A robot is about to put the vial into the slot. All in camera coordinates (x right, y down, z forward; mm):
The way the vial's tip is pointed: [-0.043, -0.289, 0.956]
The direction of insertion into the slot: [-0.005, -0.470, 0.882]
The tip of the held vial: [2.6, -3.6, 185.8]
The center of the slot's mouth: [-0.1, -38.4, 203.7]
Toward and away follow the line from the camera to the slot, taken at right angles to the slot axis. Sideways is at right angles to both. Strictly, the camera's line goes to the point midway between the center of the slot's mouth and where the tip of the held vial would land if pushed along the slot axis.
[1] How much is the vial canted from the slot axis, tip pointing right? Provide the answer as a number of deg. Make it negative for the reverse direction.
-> -3
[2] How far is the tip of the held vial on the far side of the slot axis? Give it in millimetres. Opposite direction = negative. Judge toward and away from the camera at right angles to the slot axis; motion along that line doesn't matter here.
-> 22.3
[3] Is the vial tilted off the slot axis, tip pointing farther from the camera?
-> Yes
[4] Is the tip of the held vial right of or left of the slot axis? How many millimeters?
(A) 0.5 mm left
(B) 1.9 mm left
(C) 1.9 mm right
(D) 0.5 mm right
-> C
